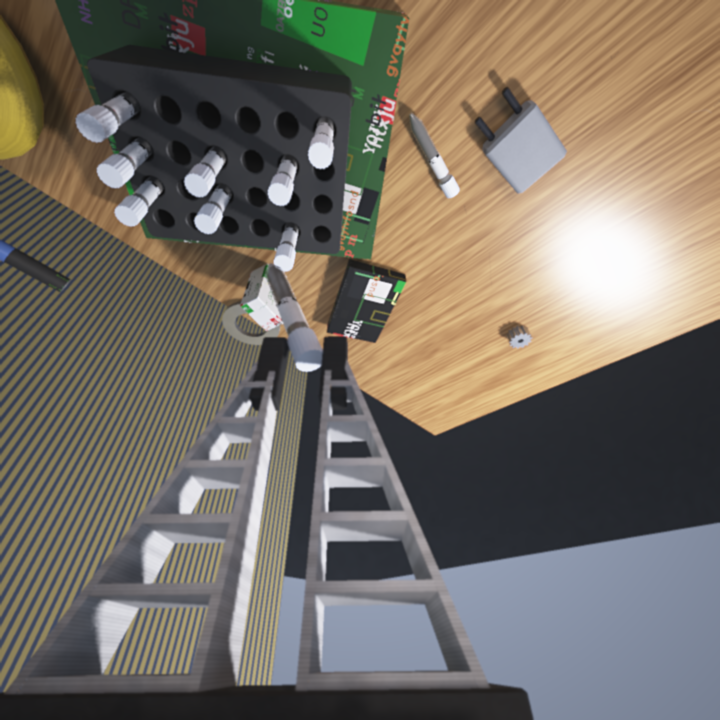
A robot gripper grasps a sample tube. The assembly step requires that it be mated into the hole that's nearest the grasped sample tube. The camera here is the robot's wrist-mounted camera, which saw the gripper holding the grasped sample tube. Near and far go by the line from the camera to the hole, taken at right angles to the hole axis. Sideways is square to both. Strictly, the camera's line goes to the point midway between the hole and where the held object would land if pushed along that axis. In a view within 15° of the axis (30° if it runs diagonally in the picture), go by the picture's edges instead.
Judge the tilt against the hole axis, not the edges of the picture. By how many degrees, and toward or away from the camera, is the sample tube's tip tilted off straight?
9 degrees, away from the camera.

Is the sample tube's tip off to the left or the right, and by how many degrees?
The left, 20°

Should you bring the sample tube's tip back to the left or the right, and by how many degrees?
The right, 20°

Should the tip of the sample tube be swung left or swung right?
It should be swung right.
